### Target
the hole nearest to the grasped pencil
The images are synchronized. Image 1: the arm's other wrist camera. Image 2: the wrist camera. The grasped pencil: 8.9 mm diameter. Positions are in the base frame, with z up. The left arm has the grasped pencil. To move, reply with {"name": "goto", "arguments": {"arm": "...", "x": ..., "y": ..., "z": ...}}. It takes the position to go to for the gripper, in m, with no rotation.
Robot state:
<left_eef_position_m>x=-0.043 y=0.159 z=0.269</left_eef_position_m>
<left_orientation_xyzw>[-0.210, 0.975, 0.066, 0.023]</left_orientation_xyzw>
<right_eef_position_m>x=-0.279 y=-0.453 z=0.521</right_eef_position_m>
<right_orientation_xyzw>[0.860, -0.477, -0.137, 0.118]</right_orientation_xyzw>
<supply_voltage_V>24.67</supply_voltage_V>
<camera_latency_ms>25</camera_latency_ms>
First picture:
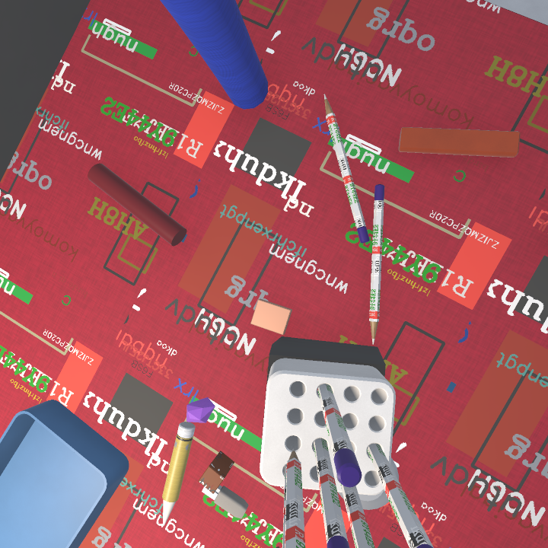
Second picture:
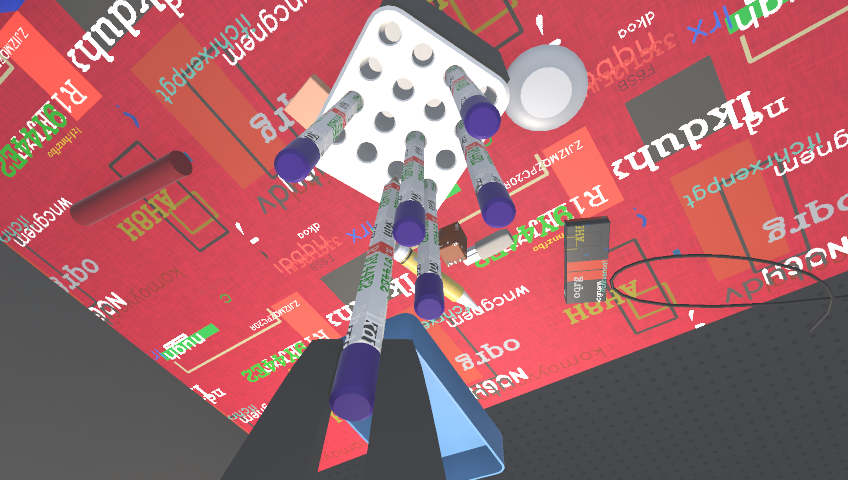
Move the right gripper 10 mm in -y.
{"name": "goto", "arguments": {"arm": "right", "x": -0.279, "y": -0.463, "z": 0.521}}
